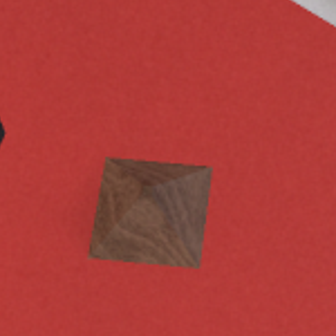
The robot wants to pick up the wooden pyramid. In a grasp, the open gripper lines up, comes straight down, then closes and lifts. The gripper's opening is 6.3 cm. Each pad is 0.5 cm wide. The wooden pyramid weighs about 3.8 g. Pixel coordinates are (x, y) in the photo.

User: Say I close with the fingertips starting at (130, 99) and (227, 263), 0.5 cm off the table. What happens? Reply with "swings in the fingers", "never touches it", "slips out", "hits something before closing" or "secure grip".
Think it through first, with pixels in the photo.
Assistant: Way in: clear.
The fingers overlap it by 0.5 cm from their tips.
They meet a corner or a slope.
That's too steep for friction to hold.
Answer: slips out
